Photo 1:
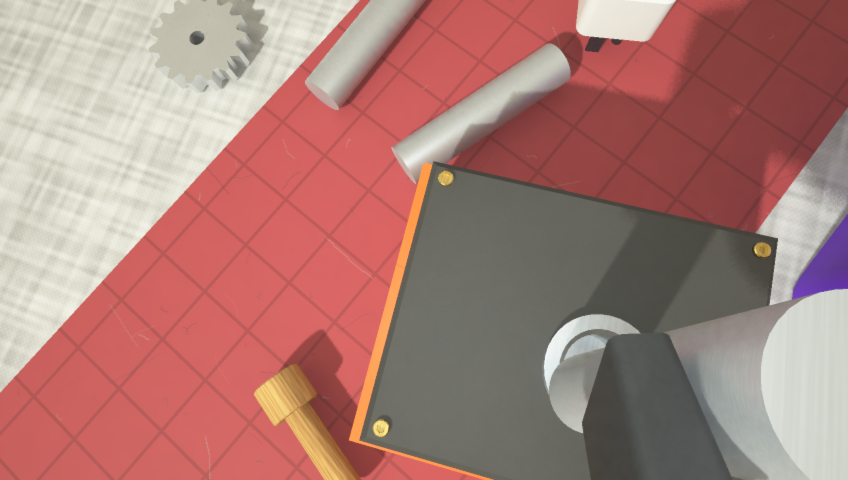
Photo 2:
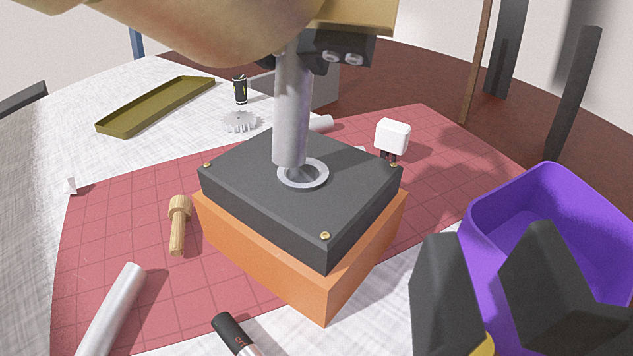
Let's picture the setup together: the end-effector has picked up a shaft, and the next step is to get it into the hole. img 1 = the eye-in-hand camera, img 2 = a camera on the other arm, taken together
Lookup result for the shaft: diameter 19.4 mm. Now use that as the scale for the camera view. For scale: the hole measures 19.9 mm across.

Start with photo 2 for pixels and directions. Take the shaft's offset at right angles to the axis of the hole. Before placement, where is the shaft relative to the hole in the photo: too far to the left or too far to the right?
It's too far to the left.
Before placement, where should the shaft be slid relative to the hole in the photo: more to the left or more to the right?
It should be slid more to the right.
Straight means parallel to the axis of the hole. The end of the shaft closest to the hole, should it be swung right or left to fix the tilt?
It should be swung right.
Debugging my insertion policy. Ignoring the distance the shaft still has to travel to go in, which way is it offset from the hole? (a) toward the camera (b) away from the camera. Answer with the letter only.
a
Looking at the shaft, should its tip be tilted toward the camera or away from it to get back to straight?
away
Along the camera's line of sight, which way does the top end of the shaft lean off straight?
Away from the camera
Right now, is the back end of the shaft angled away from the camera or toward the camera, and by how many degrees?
Away from the camera, 5 degrees
